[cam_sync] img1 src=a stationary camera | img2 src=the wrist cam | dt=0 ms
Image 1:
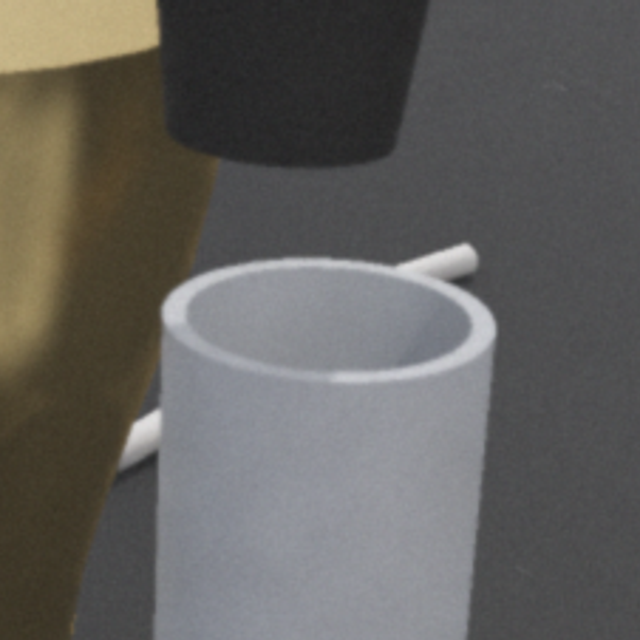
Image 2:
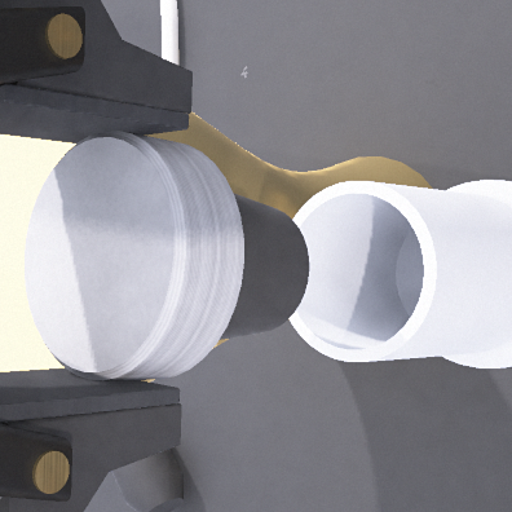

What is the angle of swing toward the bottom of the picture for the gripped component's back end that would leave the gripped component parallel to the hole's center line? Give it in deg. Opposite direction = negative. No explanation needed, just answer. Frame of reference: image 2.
+3
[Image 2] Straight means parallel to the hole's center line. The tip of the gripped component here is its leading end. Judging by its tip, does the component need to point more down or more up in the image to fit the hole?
up
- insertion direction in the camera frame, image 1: [-0.03, 0.87, 0.49]
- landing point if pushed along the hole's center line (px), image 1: (273, 295)
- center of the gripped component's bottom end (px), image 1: (280, 135)
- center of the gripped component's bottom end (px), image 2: (256, 269)
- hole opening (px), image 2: (350, 271)
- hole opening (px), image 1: (328, 317)
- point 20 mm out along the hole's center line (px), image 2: (262, 269)
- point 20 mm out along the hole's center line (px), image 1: (343, 76)
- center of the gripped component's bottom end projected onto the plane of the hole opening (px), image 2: (315, 270)
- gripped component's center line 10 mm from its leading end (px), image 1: (290, 10)
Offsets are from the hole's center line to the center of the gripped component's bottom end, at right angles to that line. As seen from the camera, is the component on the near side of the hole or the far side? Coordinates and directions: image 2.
far
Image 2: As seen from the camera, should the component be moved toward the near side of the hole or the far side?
near
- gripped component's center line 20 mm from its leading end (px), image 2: (157, 260)
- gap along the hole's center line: 13.7 mm
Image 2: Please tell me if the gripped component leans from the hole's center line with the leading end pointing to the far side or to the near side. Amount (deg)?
0°
